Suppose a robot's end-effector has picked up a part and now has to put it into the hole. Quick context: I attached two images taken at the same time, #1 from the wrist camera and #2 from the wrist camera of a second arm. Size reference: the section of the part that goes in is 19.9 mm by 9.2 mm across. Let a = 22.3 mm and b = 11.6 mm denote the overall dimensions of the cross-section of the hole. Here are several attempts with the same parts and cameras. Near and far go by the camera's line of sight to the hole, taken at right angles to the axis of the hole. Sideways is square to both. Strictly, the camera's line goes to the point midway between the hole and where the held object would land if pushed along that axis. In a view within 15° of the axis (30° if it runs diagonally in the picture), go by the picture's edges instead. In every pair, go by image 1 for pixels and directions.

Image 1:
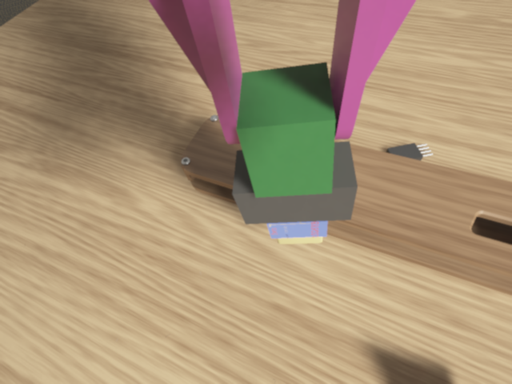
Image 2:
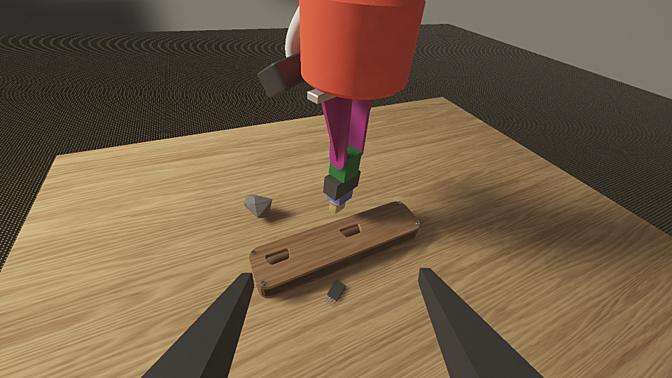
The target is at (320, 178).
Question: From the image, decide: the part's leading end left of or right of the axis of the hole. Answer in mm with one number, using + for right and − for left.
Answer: -7.1

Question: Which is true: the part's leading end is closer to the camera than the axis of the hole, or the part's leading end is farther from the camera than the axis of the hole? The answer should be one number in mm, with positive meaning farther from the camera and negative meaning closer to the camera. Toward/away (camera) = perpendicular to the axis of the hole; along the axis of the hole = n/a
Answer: -33.1
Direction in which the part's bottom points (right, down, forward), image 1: [0.17, 0.54, 0.82]
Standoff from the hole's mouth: 1.6 mm

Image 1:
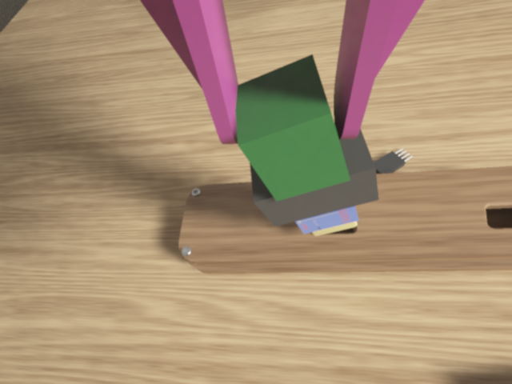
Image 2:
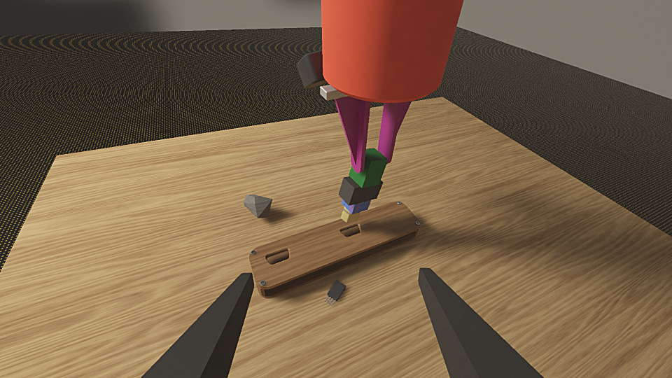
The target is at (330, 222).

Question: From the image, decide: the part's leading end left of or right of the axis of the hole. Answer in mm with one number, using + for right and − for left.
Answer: 0.9

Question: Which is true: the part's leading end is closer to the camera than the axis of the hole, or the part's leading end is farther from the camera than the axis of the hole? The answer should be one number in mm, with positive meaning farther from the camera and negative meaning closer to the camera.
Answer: -6.2
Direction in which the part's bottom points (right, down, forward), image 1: [0.38, 0.46, 0.80]
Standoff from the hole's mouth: 12.5 mm

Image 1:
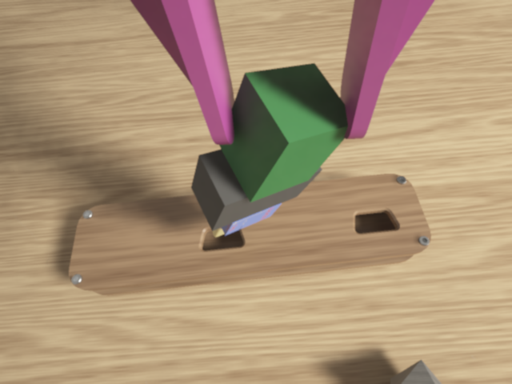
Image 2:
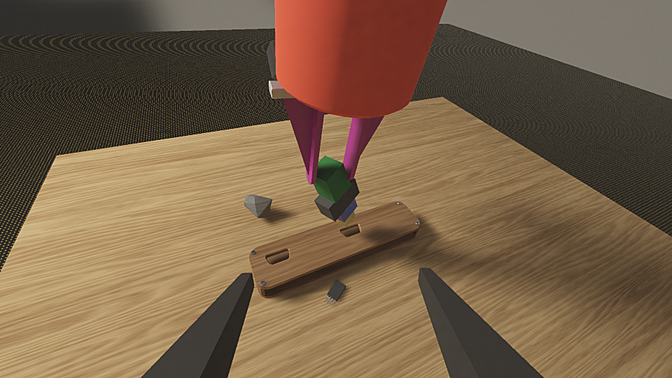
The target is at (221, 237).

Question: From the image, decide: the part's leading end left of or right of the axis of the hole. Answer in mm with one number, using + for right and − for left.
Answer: 6.4
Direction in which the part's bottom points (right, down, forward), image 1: [-0.30, 0.45, 0.84]
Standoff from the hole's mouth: 20.8 mm

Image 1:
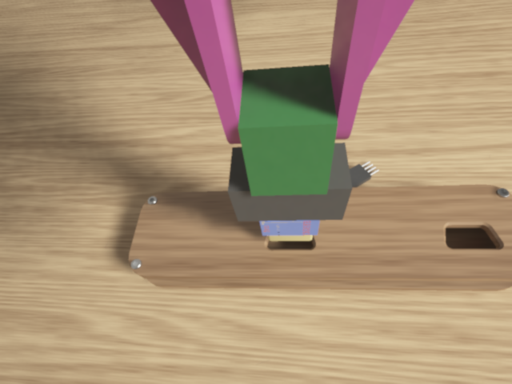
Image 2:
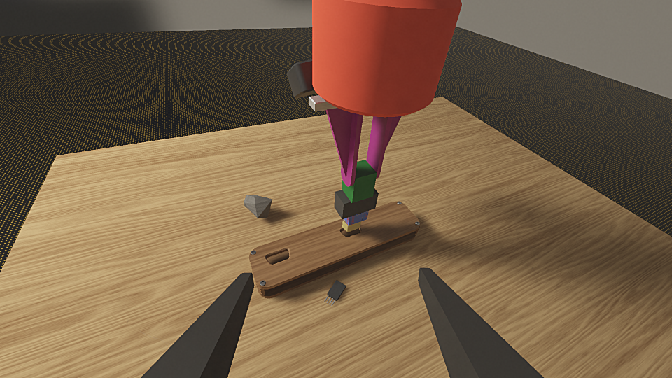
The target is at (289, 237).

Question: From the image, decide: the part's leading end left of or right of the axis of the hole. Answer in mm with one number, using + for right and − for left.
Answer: 0.0

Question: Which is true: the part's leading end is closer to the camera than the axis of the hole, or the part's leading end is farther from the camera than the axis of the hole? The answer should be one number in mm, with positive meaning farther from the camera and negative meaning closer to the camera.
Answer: 0.0
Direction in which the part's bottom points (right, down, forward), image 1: [0.11, 0.53, 0.84]
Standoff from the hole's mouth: 5.8 mm
